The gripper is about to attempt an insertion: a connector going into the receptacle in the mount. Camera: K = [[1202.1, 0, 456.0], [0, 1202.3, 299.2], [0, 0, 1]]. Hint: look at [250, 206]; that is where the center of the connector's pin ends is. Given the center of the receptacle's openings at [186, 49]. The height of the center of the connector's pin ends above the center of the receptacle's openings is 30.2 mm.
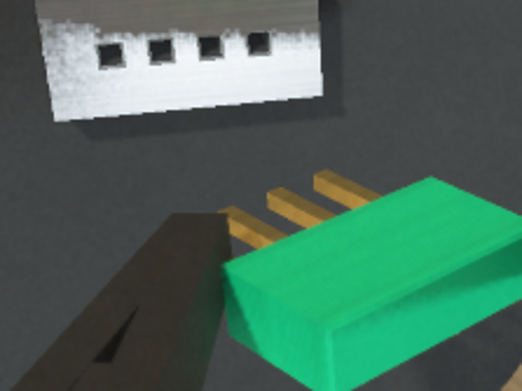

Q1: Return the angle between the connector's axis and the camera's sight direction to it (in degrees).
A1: 42°
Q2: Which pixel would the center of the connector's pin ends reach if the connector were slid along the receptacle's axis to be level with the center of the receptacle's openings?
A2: [206, 82]
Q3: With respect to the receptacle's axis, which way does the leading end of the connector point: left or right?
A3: Left
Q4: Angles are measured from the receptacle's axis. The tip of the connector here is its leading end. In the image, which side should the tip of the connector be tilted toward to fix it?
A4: Right
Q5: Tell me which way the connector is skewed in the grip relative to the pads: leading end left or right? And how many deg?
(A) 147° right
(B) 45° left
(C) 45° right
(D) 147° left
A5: B
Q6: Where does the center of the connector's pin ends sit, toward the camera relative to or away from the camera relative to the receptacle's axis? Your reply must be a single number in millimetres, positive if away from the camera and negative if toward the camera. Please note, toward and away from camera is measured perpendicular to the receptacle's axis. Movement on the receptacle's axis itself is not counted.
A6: 4.0
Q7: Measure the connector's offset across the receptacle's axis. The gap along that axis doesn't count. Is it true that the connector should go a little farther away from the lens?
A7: No
